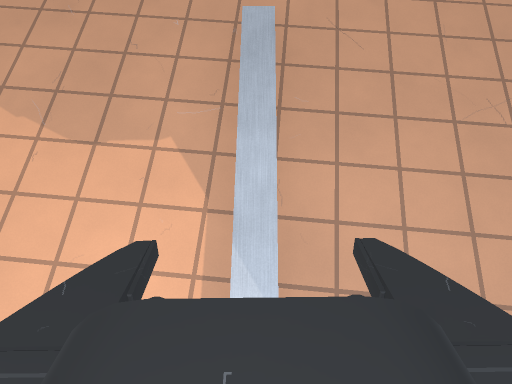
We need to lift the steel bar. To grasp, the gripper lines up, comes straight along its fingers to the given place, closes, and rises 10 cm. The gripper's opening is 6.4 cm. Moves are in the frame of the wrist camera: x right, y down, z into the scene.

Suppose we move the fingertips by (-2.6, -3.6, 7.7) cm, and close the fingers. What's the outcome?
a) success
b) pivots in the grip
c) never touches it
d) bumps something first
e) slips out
d

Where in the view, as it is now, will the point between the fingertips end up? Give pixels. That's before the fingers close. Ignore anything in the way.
(209, 158)

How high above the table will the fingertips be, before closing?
1.4 cm
